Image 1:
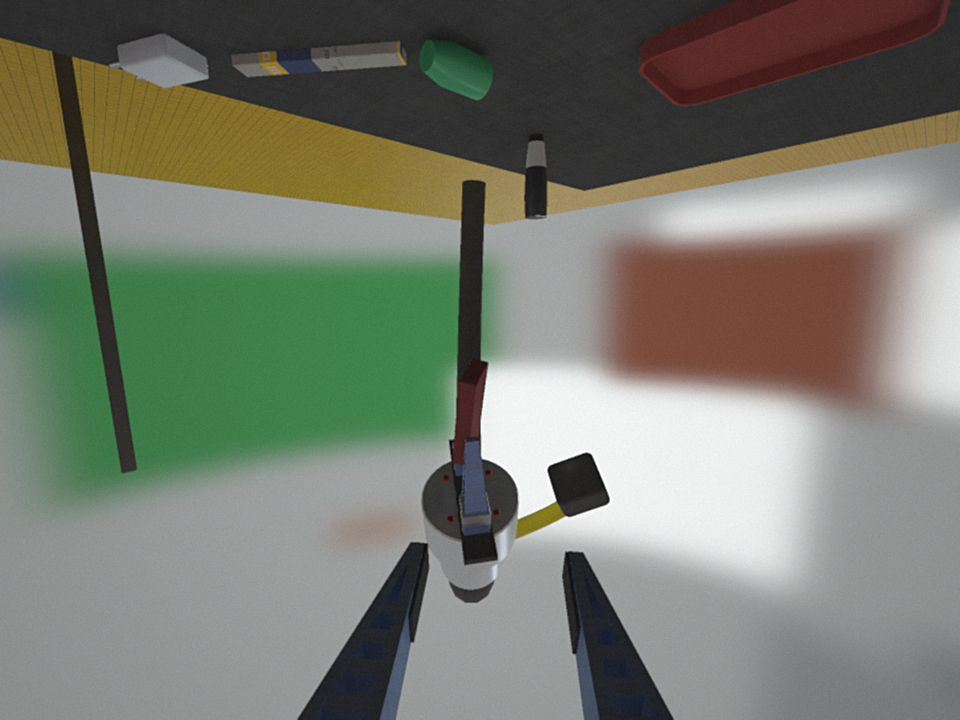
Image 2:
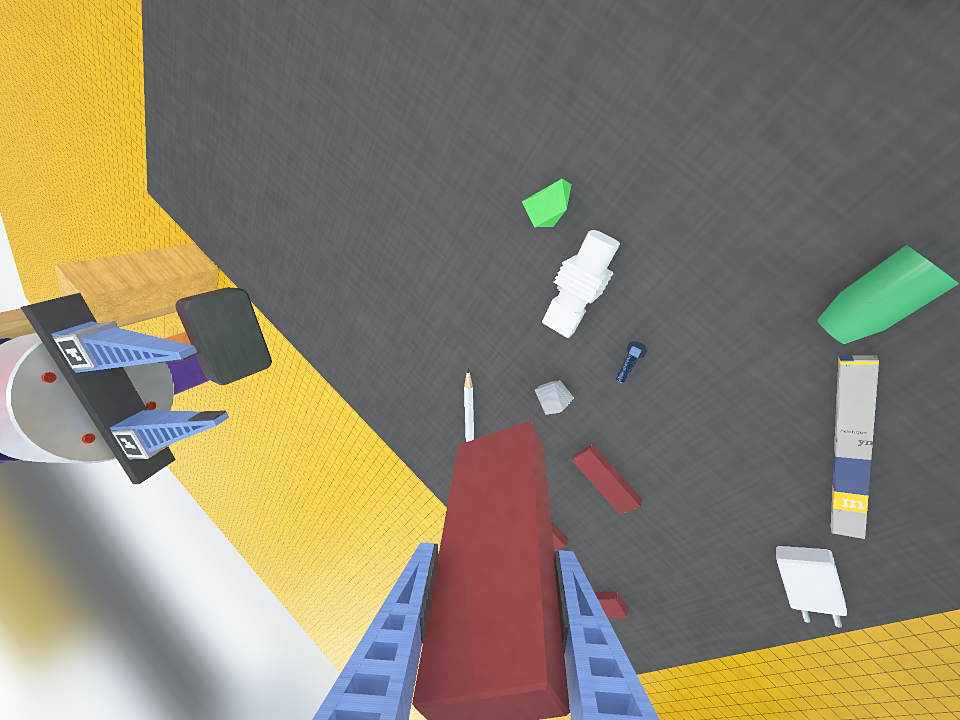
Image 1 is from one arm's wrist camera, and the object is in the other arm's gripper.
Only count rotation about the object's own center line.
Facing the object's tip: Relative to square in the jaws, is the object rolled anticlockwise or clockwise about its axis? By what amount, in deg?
26.3° clockwise
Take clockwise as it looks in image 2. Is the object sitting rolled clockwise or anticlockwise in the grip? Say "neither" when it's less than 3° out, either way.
anticlockwise
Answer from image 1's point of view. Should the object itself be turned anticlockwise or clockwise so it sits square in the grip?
anticlockwise
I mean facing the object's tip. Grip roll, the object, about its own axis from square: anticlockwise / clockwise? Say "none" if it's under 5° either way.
clockwise
